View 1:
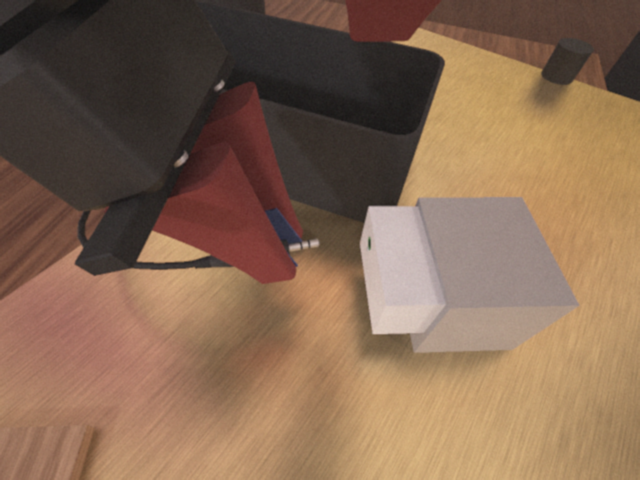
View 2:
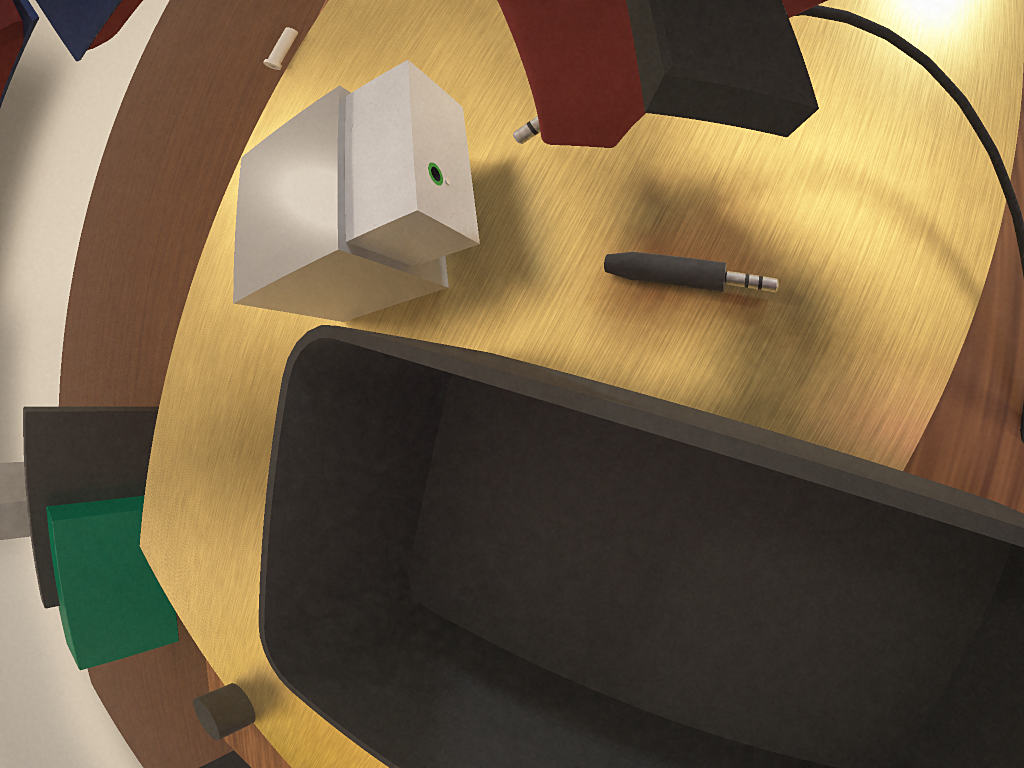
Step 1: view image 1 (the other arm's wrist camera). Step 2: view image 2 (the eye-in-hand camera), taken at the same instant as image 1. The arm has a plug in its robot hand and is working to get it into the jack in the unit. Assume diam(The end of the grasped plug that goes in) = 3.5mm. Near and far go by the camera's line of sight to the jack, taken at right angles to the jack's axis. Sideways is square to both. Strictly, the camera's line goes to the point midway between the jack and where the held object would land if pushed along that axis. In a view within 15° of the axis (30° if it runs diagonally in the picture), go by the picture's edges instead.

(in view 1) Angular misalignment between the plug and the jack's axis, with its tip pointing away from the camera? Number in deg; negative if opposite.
+13
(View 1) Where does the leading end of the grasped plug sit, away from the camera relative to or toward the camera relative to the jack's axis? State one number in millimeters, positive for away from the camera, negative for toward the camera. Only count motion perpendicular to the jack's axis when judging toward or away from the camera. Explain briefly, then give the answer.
View 1: tip at [318, 242], jack at [369, 243]
View 2: tip at [516, 139], jack at [435, 174]
Let g be the gap along the axis, d the offset away from view 1's camera, and s the offset downward in view 1
s ≈ -0.7 mm
In view 1 it looks 22.1 mm out along the axis: 0.98 g + 0.21 d = 22.1
In view 2 it looks -0.6 mm across the axis (down is positive): 0.95 d - 0.33 s = -0.6
Solving: g = 22.7 mm, d = -0.9 mm
So: -0.9
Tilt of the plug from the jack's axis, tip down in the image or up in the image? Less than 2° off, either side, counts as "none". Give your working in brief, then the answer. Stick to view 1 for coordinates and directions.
Tip at [318, 242]
30 mm back along its center line: [249, 254]
If it were straight, that would be at [249, 243]
The difference has a component of 11.2 px down in the image
At about 2.36 px/mm, that's 11.2 / 2.36 = 4.7 mm
Its rear end leans asin(4.7 / 30) = 9° that way, so its tip points up in the image
So: up
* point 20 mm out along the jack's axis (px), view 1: [324, 243]
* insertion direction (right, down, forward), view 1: [1.00, -0.01, 0.06]
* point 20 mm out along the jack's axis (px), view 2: [507, 145]
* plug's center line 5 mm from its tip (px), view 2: [534, 127]
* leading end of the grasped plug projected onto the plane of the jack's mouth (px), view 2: [433, 172]
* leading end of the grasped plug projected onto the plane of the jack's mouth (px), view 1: [369, 241]
